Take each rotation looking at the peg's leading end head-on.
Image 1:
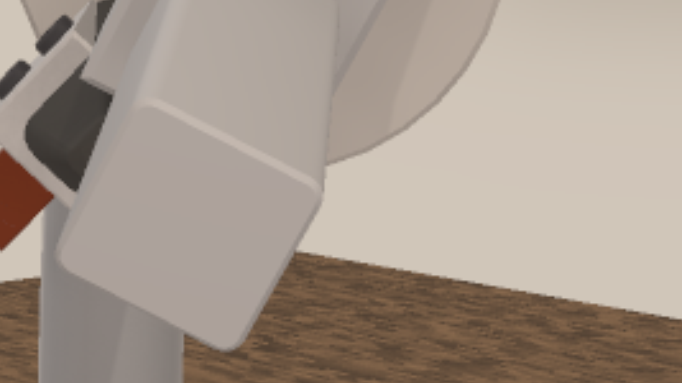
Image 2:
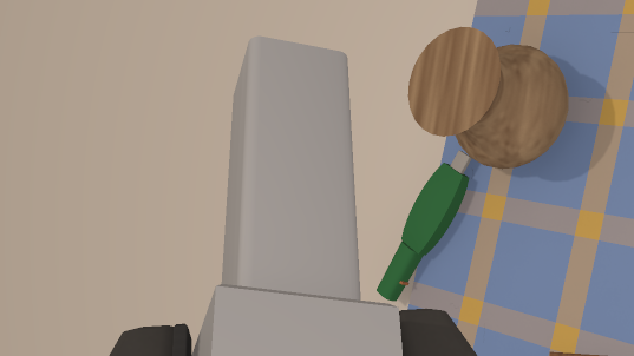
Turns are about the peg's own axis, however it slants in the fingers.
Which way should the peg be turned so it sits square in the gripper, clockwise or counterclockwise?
clockwise
